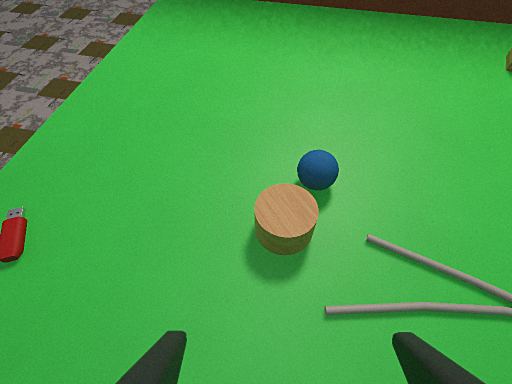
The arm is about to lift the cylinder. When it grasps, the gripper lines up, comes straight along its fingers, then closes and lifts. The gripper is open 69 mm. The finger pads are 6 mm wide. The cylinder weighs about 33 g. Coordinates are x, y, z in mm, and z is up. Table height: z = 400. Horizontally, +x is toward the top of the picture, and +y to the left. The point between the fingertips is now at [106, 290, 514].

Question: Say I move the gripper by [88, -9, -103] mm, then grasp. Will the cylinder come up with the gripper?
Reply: No.

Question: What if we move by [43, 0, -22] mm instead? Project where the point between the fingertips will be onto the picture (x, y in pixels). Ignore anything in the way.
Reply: [279, 249]

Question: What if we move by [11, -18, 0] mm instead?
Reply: [336, 304]

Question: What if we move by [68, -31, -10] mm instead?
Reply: [341, 191]

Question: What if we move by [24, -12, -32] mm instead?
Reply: [306, 295]

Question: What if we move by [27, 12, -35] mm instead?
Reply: [254, 292]

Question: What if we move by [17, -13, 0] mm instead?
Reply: [320, 287]
